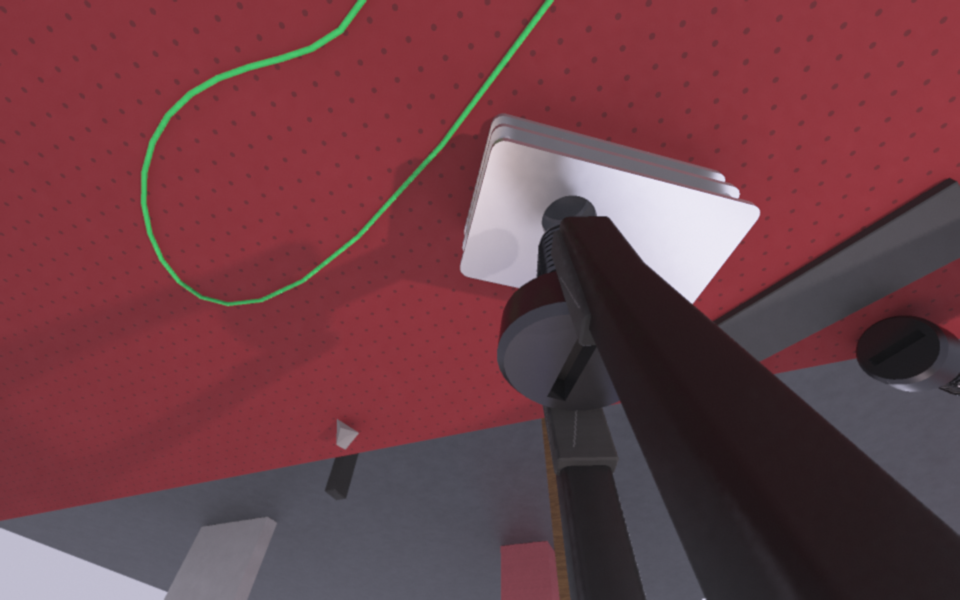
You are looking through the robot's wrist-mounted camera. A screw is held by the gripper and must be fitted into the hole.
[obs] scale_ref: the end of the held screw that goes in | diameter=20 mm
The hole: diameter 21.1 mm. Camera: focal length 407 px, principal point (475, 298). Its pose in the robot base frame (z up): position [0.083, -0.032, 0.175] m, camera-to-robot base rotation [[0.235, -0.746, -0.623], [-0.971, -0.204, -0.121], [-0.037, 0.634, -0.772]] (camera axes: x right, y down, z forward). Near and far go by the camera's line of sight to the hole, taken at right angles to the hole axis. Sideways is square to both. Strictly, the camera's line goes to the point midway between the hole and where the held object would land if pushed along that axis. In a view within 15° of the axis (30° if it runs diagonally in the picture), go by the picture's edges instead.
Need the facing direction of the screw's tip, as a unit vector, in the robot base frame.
[0.01, -0.11, -0.99]
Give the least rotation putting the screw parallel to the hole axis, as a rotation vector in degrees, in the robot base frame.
[6, 1, 0]
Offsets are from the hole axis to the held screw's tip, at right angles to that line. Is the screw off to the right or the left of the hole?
It's off to the left.
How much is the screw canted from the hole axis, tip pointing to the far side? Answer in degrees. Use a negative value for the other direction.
3
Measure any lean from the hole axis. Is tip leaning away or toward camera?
away
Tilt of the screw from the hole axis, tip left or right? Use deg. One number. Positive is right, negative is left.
5
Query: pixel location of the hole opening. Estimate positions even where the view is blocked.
(569, 220)
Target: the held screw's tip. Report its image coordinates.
(566, 246)
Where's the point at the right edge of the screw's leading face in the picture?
(592, 239)
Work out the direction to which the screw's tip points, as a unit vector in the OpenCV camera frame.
[0.14, -0.62, 0.77]
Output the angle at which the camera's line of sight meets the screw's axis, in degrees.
31
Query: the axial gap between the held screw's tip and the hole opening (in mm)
18.3
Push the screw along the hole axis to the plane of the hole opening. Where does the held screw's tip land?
(559, 220)
